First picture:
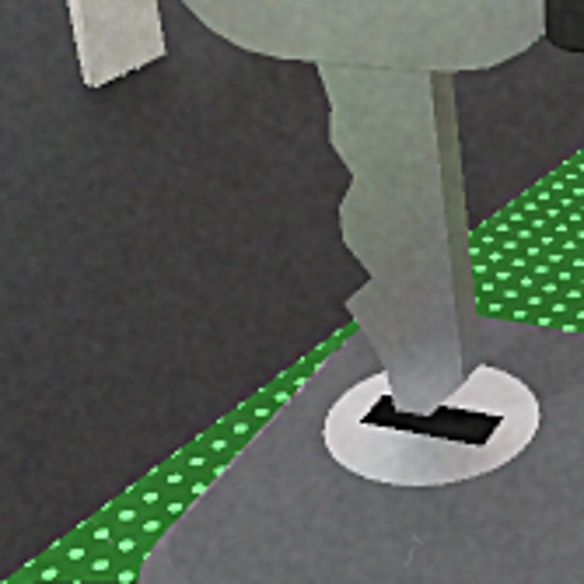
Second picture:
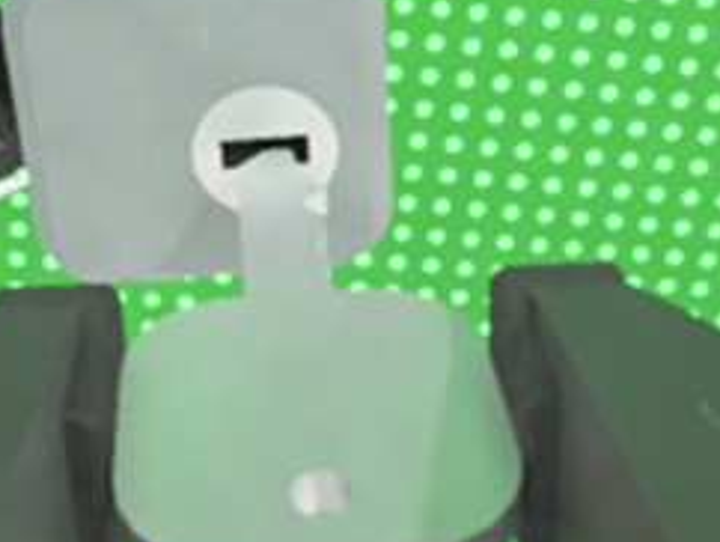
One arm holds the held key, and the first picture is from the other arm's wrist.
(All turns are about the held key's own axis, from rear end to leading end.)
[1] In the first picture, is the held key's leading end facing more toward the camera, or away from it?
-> Away
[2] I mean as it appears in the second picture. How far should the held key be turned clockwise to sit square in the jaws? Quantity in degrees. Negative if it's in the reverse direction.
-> 0
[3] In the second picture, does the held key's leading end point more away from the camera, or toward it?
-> Away
